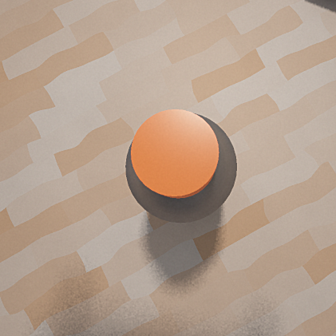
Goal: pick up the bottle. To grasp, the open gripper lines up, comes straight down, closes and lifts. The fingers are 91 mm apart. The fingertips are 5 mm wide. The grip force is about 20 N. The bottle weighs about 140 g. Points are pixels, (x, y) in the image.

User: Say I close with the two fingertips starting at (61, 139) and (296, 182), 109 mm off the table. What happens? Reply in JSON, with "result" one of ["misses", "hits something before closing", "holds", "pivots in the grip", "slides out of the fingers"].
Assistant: {"result": "holds"}
